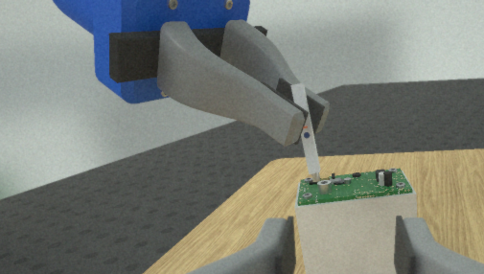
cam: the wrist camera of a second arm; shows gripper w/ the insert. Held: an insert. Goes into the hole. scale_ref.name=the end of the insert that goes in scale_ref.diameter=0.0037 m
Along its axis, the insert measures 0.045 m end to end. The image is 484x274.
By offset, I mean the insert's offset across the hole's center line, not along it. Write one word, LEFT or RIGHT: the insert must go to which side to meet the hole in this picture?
RIGHT
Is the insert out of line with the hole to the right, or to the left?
left
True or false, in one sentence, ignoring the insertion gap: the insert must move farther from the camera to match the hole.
True, it must move farther from the camera.
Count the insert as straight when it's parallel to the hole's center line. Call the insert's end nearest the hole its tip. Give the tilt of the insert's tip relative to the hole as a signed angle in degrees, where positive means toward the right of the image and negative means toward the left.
+3°
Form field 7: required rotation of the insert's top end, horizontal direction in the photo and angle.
Right, 3°
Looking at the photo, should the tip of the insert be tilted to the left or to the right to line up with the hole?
To the left.
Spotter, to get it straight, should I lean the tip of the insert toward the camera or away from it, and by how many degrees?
Away from the camera, 9°
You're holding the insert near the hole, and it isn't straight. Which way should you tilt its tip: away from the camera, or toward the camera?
away
